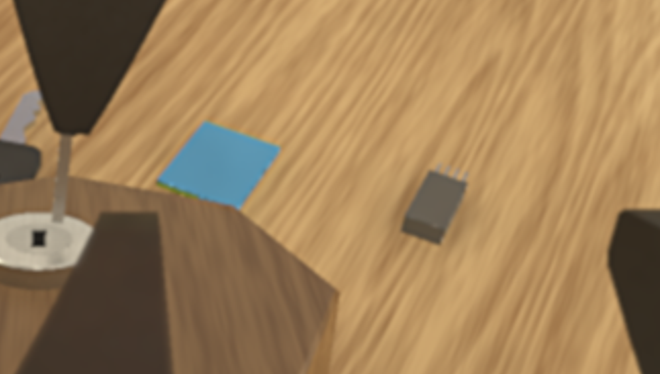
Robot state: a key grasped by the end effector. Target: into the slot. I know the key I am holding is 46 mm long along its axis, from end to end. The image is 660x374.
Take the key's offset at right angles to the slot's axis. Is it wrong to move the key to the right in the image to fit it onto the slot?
Yes
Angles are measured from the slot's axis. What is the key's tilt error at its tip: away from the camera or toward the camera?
The tip is off by 15.1° away from the camera.
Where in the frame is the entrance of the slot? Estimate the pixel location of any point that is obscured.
(38, 238)
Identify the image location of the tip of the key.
(57, 219)
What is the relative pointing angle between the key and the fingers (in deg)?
0.0
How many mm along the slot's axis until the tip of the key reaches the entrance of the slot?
4.3 mm
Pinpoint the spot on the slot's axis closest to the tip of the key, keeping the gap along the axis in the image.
(38, 219)
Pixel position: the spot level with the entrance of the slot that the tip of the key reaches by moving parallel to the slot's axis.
(57, 239)
